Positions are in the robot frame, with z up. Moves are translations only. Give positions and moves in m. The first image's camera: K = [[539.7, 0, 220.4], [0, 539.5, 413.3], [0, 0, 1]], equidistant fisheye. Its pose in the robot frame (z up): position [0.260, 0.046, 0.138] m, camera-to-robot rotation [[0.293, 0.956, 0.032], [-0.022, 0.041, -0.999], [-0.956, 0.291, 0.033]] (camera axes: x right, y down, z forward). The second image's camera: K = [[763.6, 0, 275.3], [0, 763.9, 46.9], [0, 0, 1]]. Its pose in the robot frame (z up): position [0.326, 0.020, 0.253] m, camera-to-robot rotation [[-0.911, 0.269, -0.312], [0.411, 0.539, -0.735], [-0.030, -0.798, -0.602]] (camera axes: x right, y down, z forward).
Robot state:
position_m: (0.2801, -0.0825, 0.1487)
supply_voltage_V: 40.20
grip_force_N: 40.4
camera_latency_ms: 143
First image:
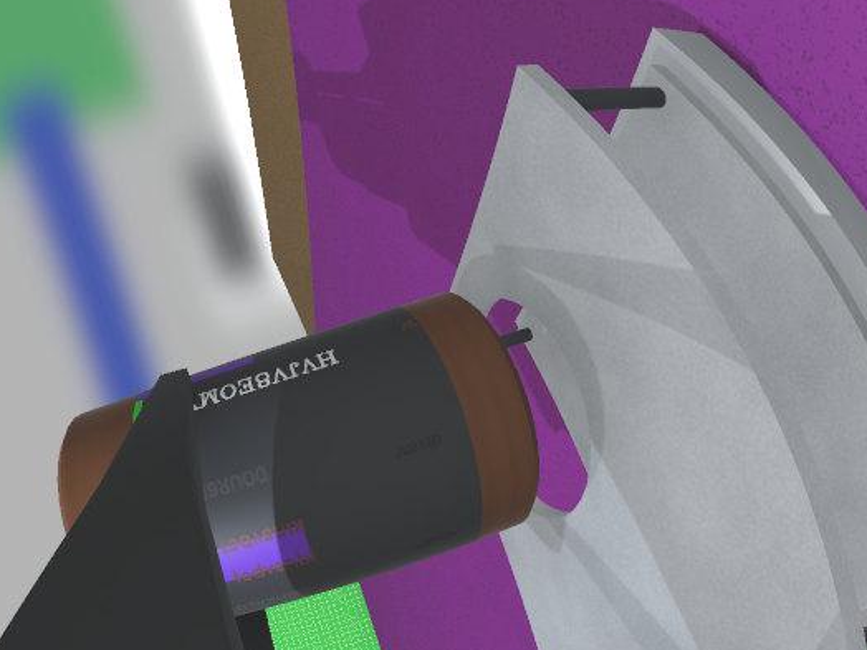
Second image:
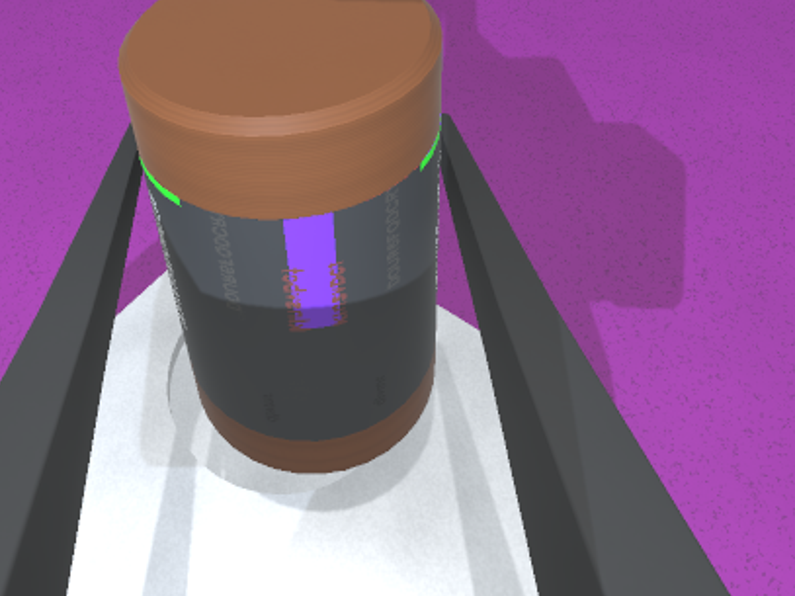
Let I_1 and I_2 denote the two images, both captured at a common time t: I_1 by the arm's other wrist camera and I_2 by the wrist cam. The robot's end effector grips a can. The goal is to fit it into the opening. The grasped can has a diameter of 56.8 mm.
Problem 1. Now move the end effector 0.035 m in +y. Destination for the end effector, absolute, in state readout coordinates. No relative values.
(0.2801, -0.0475, 0.1487)
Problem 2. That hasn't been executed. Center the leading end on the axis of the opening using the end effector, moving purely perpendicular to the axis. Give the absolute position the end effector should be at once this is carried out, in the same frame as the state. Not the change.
(0.2855, -0.0903, 0.1487)
